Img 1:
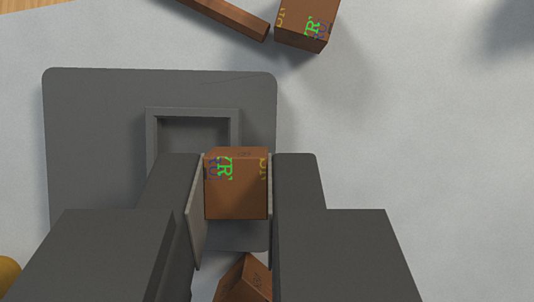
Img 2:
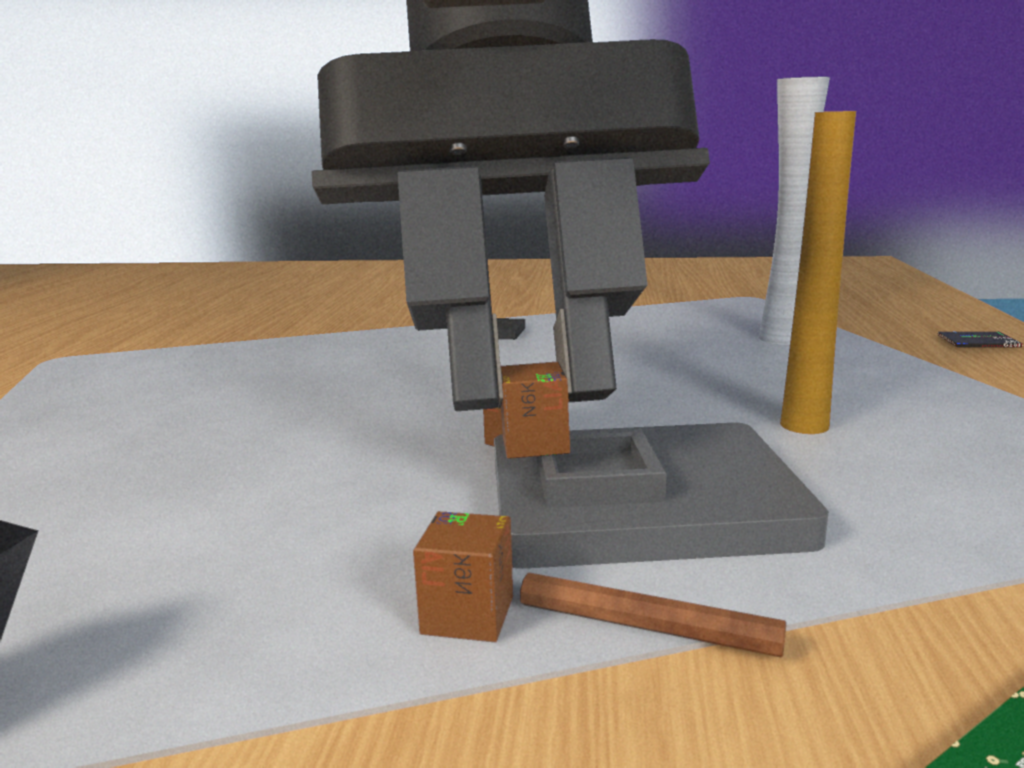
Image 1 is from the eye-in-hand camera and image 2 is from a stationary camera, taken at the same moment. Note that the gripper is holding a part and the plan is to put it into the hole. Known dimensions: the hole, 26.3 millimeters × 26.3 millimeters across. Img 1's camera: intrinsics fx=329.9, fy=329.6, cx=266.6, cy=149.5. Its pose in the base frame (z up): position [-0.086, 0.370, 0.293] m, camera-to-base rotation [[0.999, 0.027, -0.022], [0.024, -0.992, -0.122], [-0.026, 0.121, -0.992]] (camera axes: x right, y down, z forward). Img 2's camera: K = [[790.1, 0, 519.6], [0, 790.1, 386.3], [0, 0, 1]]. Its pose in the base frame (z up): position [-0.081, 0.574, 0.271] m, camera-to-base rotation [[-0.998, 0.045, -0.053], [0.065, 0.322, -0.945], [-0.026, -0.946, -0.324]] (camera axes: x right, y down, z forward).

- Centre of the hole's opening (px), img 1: (191, 154)
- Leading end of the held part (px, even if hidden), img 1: (241, 172)
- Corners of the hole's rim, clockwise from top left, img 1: (155, 118), (227, 120), (227, 190), (157, 188)
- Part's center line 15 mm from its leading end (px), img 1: (238, 181)
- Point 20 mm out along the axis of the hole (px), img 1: (175, 163)
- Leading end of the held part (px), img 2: (535, 445)
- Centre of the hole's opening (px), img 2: (597, 451)
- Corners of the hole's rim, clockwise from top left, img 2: (550, 437), (631, 433), (648, 467), (559, 471)
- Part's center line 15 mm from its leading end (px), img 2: (533, 399)
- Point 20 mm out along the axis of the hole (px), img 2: (597, 389)
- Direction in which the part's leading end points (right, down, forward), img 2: [0.05, 0.95, 0.30]
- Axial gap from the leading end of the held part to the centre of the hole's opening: 0.6 mm
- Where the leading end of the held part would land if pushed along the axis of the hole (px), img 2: (535, 446)
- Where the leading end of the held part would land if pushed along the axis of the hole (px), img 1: (241, 171)
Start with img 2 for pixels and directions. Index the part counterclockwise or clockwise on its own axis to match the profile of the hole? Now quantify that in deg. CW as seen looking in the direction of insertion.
1 degree clockwise
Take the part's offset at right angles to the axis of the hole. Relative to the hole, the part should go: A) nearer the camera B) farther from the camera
A
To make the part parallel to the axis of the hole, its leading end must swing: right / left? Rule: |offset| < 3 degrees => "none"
none
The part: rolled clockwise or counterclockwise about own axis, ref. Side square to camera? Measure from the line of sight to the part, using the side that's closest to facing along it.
Counterclockwise
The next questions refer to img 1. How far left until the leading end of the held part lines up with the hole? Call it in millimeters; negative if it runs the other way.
18.4
